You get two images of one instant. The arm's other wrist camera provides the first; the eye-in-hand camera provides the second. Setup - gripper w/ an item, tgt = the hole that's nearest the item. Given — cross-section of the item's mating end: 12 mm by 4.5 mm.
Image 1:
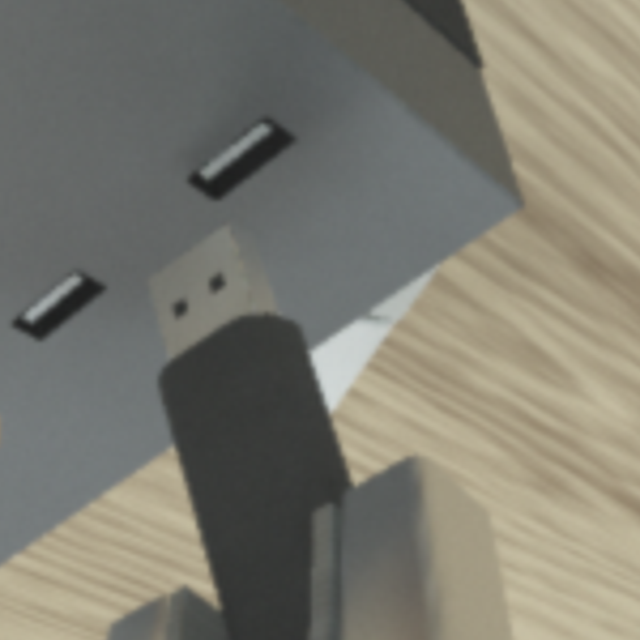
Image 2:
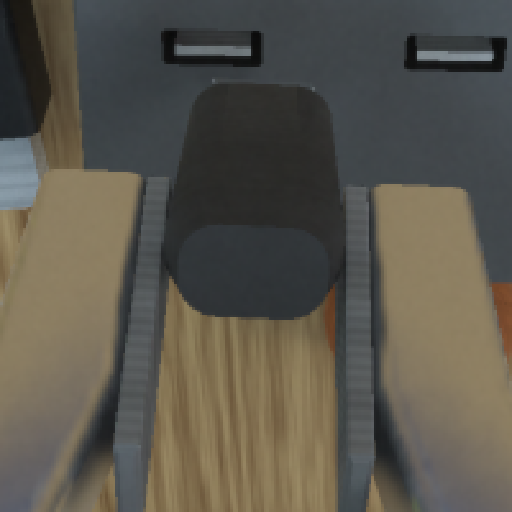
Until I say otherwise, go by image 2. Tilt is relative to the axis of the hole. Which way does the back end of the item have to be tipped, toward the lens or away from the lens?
Away from the lens
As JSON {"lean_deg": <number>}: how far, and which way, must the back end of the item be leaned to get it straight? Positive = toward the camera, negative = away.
{"lean_deg": -16}
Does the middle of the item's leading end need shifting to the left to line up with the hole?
yes
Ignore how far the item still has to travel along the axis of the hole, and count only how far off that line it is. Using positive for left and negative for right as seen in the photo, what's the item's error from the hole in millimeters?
-6.8 mm
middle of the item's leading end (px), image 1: (199, 256)
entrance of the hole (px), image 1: (240, 160)
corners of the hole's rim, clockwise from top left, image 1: (183, 180), (266, 114), (299, 139), (216, 203)
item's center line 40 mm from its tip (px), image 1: (304, 603)
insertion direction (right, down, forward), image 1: [-0.13, -0.77, 0.63]
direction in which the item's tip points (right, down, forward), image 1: [-0.29, -0.86, 0.42]
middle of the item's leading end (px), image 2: (262, 97)
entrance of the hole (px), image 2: (212, 47)
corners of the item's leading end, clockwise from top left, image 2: (213, 77), (312, 82), (310, 118), (211, 113)
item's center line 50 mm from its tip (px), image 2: (253, 259)
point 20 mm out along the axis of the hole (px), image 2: (200, 135)
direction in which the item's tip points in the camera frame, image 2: [-0.02, -0.23, 0.97]
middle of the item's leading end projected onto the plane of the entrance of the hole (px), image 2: (265, 54)
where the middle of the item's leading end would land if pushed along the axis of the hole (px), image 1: (192, 190)
